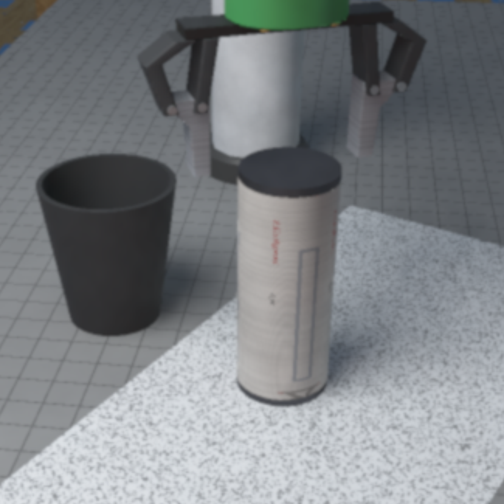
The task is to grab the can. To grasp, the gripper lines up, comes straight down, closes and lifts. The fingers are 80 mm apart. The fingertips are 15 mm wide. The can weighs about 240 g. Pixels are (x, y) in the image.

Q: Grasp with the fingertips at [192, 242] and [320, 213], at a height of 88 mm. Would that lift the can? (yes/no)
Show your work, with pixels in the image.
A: Way in: clear.
The fingers overlap it by 46 mm from their tips.
They only catch its edge, so the first finger pushes it aside.
Answer: no
